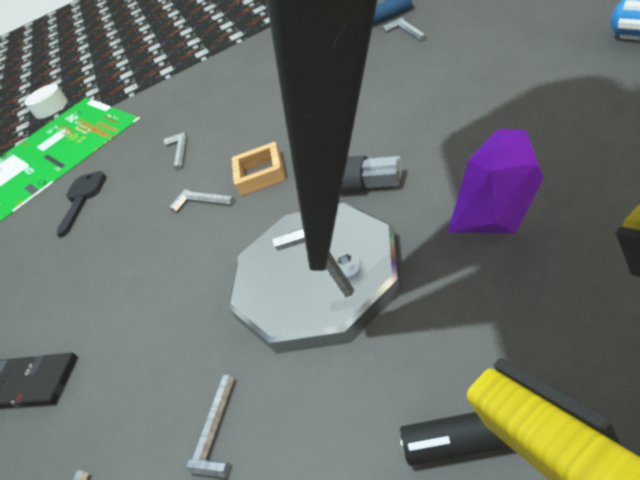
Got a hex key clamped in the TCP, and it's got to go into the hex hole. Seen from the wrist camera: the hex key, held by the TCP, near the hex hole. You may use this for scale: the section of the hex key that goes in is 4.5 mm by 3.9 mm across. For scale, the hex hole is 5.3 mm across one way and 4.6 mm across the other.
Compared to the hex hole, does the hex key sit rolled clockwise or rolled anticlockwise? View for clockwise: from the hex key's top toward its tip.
clockwise
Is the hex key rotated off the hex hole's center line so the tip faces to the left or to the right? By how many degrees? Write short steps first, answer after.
Tip at (348, 292)
10 mm back along its center line: (337, 275)
If it were straight, that would be at (340, 273)
The difference has a component of 3.6 px to the left
At about 3.13 px/mm, that's 3.6 / 3.13 = 1.2 mm
Its top leans asin(1.2 / 10) = 7° that way, so its tip points to the right
Final answer: right, 7°
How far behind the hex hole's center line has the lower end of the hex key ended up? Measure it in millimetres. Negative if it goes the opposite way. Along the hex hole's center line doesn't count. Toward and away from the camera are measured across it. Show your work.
Tip at (348, 292), hex hole at (344, 258)
Gap along the axis ≈ 4.3 mm
Pushed straight in, it lands at (351, 300)
Its miss has a component of 40.9 px toward the viewer
Scale that way ≈ 2.09 px/mm
Offset = 40.9 / 2.09 = 19.6 mm
Final answer: -19.6
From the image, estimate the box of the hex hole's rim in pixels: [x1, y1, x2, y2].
[338, 253, 350, 264]
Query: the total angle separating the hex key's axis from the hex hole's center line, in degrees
7°
